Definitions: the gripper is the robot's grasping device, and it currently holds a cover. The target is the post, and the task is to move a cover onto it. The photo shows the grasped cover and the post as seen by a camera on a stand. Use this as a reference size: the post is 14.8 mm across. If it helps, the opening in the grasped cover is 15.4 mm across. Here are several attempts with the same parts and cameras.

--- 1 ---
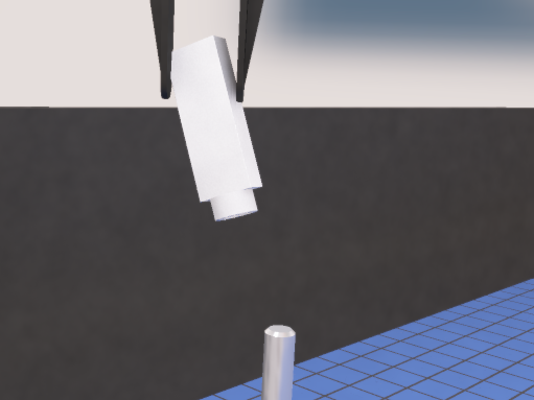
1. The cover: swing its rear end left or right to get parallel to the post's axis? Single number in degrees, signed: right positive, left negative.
17
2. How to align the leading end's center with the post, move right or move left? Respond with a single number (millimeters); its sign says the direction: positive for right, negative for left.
23.2
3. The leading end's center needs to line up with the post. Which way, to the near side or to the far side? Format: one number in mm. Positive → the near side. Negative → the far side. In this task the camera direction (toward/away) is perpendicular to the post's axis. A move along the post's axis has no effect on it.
-17.9
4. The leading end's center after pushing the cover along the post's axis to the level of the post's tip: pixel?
(230,337)

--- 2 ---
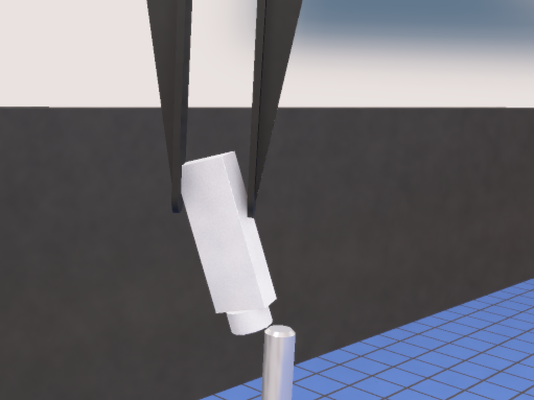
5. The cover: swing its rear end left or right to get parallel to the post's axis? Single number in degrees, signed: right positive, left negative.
19
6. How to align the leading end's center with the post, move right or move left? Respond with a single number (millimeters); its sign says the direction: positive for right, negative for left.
13.4
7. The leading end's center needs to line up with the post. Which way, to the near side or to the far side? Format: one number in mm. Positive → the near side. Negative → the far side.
-12.9
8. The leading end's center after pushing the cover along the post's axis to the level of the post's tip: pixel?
(251,335)

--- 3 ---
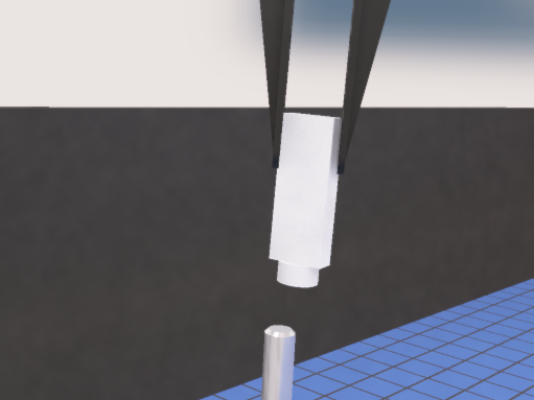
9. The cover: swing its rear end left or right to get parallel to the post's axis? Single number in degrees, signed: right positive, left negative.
-2
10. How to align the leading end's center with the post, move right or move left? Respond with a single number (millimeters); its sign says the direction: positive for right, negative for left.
-6.9
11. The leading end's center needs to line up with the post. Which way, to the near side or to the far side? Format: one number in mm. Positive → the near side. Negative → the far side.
7.5
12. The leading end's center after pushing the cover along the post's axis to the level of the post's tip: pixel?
(294,325)

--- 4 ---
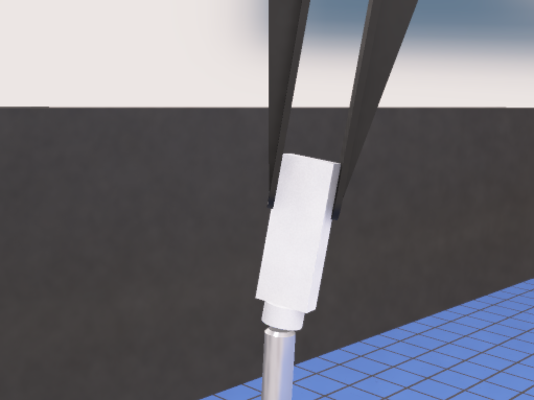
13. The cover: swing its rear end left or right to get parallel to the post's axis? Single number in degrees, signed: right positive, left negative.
-7
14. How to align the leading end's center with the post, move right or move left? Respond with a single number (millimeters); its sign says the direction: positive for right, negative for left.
-0.6
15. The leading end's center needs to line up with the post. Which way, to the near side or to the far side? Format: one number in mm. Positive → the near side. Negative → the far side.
2.3
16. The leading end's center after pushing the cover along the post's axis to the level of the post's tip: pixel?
(281,327)

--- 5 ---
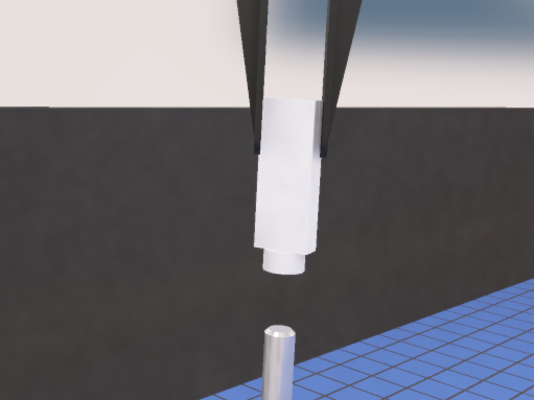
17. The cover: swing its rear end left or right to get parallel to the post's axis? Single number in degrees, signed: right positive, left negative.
0
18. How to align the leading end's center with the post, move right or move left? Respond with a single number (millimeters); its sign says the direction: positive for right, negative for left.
0.0
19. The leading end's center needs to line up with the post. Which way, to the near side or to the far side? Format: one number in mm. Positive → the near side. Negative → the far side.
0.0
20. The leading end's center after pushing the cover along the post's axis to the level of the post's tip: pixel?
(280,328)

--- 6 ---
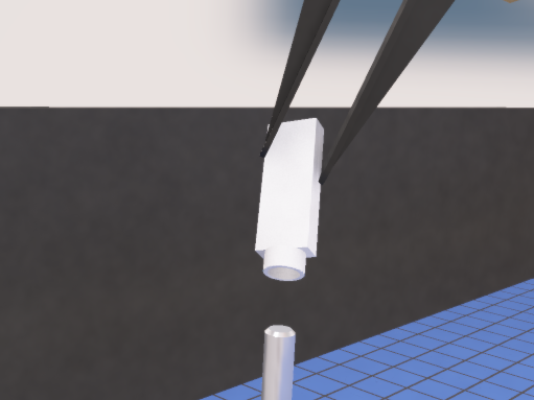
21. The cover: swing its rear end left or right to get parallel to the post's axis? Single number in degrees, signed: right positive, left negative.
-1
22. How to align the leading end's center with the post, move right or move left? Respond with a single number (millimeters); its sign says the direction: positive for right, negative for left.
-0.2
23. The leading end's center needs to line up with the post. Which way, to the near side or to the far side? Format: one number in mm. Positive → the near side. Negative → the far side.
-2.6
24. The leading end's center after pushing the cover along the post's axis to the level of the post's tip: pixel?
(280,330)

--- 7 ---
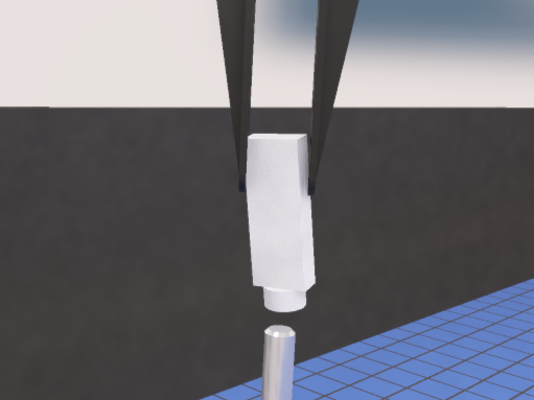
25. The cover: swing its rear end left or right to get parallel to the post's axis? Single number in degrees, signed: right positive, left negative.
6
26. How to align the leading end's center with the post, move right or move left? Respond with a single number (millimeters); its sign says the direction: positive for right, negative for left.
-1.8
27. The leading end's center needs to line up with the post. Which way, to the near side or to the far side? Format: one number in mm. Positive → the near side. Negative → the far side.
-2.6
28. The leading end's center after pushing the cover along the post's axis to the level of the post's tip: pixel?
(283,330)

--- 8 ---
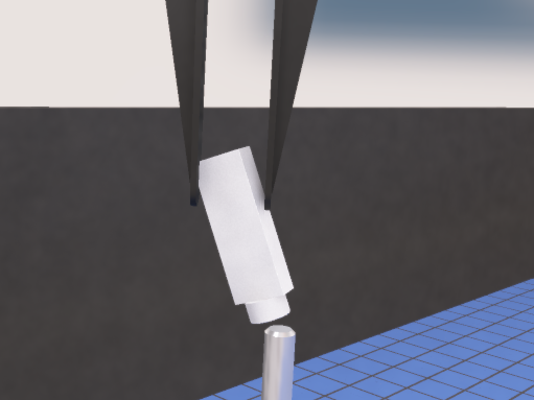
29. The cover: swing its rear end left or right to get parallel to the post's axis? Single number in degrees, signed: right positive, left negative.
20
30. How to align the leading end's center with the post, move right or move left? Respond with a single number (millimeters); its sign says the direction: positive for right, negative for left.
4.9
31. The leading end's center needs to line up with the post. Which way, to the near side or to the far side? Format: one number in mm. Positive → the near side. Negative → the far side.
-1.2
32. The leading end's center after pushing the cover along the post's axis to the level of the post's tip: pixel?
(270,328)
